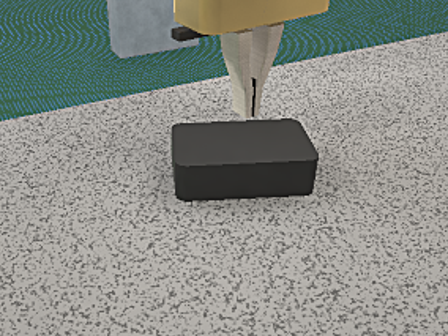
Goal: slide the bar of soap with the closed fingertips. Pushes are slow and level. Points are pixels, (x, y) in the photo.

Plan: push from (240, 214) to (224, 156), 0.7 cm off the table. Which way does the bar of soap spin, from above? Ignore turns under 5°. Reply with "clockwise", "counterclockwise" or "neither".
clockwise
